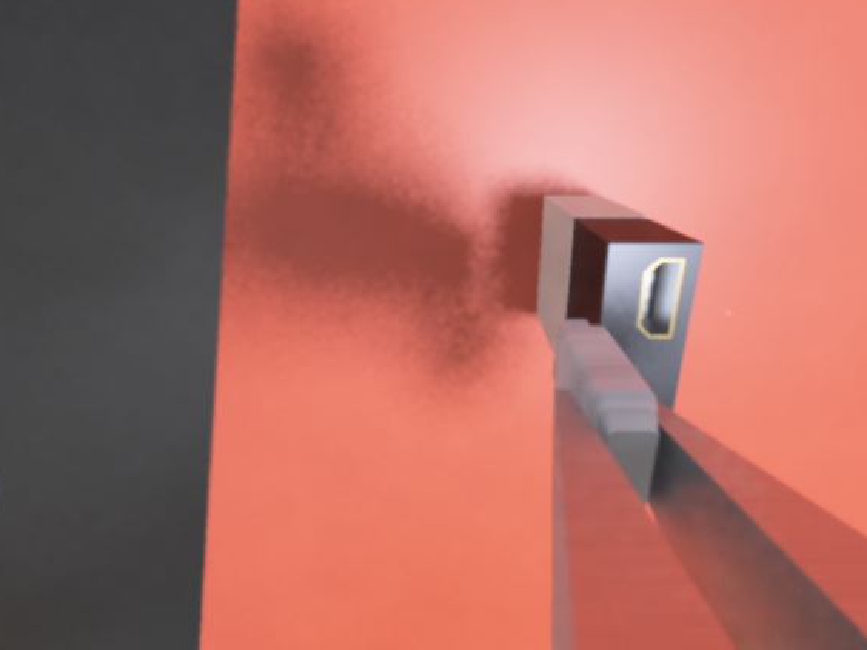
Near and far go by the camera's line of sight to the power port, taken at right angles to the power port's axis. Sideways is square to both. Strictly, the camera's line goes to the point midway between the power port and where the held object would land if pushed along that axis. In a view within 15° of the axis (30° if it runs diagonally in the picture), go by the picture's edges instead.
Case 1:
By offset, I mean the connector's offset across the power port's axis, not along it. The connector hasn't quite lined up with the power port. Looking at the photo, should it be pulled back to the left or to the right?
It should be pulled back to the right.
